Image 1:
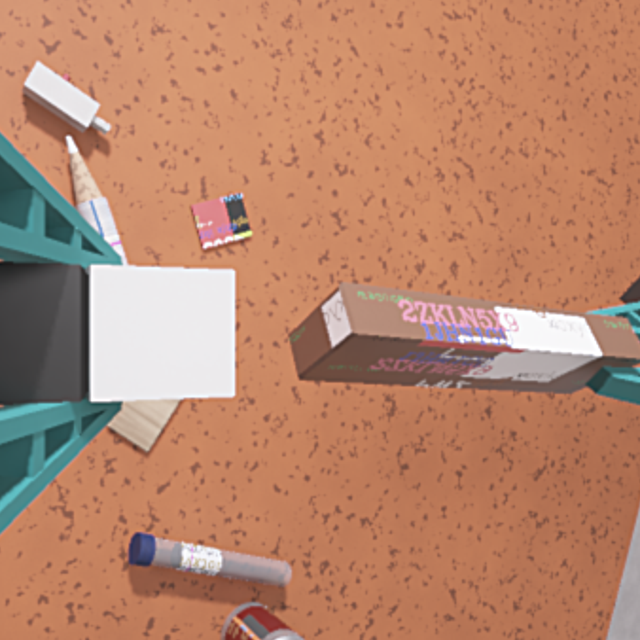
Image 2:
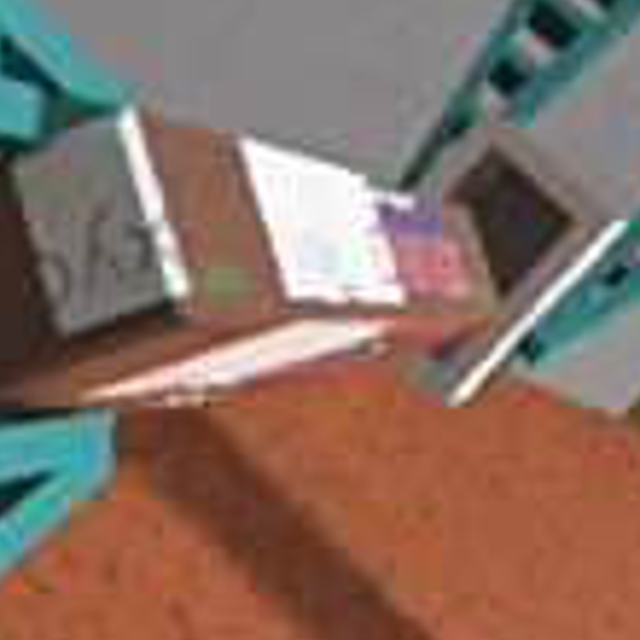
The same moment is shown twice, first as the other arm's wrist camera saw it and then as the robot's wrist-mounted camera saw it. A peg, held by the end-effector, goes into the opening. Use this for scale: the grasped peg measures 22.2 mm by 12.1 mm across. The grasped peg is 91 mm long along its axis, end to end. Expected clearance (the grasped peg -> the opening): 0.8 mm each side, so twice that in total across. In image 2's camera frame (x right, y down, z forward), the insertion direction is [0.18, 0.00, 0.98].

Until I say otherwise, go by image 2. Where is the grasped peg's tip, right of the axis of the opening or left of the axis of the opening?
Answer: left

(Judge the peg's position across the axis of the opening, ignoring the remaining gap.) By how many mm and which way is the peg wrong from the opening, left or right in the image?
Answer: 4.8 mm left

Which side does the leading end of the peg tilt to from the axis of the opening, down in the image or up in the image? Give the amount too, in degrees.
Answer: down, 1°

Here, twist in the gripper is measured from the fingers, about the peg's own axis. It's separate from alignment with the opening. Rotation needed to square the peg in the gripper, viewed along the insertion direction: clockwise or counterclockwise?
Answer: Clockwise

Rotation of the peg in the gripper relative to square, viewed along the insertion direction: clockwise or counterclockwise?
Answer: Counterclockwise

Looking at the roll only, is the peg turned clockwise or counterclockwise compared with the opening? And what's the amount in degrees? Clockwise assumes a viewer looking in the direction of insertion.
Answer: clockwise, 29°

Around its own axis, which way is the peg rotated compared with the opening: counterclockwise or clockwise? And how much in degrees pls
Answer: clockwise, 29°

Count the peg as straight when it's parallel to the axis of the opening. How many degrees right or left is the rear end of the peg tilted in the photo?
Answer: 5° left.

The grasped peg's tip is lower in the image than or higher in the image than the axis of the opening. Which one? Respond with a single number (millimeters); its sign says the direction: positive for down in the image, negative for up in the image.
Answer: 5.1
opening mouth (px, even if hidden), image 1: (201, 333)
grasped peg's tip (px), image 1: (316, 333)
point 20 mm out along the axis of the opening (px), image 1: (296, 333)
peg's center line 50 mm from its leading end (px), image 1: (487, 348)
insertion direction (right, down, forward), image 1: [-0.94, 0.00, -0.33]
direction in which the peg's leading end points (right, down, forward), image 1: [-0.93, -0.07, -0.37]
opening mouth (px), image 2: (467, 255)
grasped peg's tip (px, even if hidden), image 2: (388, 300)
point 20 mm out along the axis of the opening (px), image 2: (445, 252)
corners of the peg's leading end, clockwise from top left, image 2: (281, 283), (465, 218), (498, 317), (312, 379)
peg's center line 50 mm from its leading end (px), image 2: (229, 292)
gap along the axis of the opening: 29.0 mm
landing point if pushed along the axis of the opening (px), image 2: (427, 298)
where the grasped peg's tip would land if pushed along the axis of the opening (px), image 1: (189, 333)

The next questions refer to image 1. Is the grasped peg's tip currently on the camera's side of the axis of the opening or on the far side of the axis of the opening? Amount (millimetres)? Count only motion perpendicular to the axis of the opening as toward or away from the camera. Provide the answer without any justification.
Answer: far side, 7.0 mm

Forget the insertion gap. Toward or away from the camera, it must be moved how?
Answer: Toward the camera

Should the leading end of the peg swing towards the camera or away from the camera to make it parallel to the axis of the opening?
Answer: away
